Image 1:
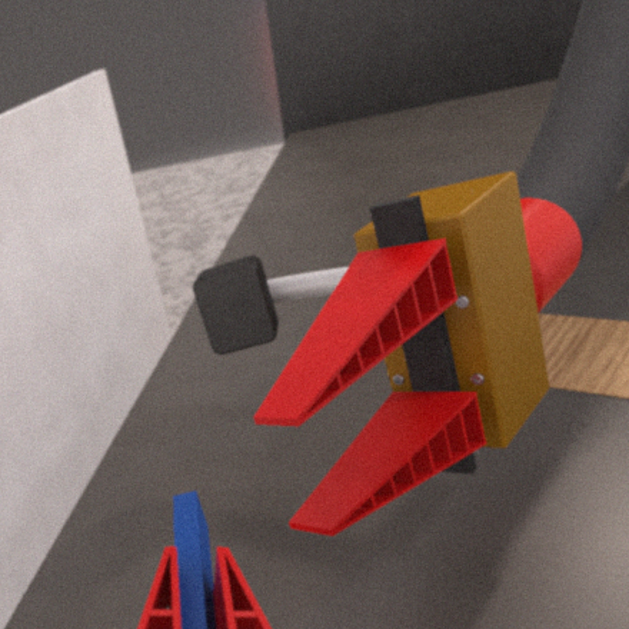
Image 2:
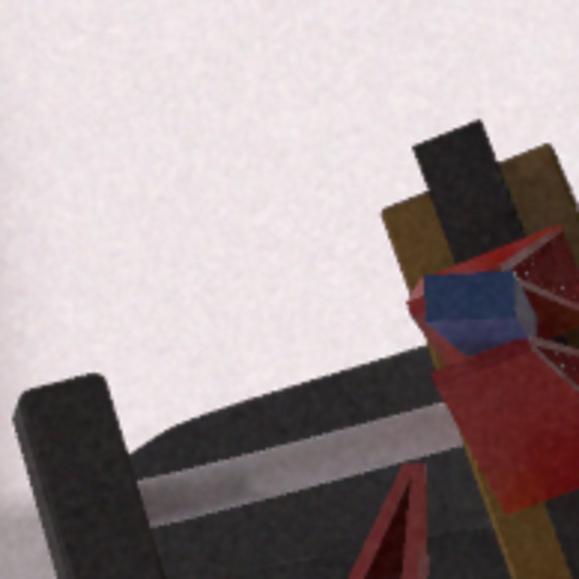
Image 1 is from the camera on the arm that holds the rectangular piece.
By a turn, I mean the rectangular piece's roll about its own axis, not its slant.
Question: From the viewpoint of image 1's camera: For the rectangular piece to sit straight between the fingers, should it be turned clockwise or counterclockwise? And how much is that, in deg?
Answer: clockwise, 18°
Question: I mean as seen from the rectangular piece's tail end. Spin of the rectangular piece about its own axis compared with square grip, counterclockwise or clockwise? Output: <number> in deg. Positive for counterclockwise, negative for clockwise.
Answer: 18
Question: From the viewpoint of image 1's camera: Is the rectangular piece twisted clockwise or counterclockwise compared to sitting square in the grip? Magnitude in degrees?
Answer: counterclockwise, 18°
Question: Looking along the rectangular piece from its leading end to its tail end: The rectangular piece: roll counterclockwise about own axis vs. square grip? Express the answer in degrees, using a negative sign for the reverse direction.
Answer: -18
